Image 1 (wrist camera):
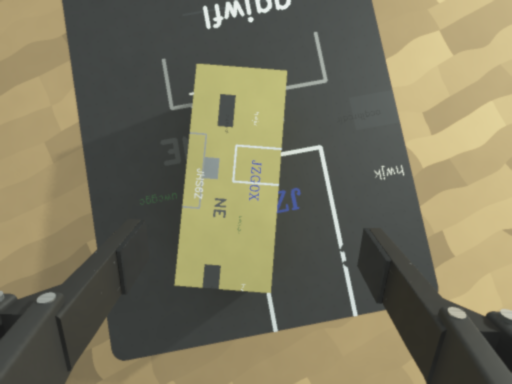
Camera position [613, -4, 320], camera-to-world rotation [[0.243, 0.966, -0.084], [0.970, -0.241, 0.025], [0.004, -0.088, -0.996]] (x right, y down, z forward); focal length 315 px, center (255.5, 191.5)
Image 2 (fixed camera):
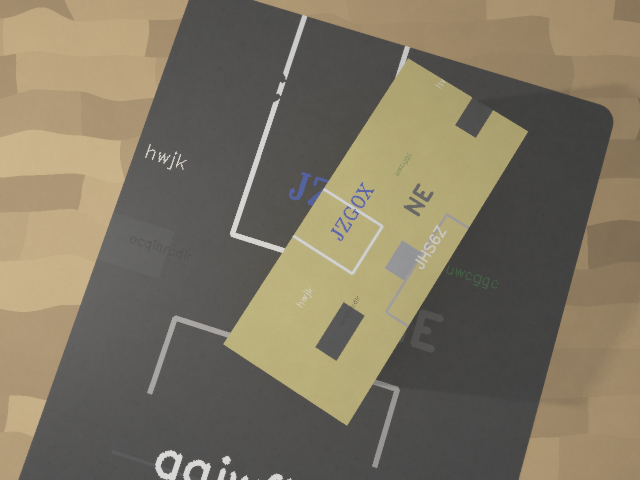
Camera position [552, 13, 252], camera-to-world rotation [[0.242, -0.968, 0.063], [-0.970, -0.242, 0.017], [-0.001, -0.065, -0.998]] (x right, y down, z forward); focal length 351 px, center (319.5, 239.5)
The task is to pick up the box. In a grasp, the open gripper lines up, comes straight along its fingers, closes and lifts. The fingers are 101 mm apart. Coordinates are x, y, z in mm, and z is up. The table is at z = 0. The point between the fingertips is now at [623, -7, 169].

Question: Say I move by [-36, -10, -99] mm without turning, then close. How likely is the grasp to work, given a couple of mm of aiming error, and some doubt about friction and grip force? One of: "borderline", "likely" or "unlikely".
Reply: borderline

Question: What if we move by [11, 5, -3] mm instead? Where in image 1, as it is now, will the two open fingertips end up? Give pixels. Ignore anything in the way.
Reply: [165, 258] and [374, 265]

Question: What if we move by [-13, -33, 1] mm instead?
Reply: [73, 230] and [287, 238]

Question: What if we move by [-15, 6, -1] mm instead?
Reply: [154, 206] and [364, 213]

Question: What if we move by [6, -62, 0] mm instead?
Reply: [20, 284] and [235, 292]

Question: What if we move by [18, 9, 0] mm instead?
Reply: [174, 272] and [388, 280]

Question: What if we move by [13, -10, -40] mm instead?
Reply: [158, 260] and [327, 266]

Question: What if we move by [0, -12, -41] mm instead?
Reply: [151, 240] and [318, 246]

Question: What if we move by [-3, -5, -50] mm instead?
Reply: [165, 232] and [324, 237]
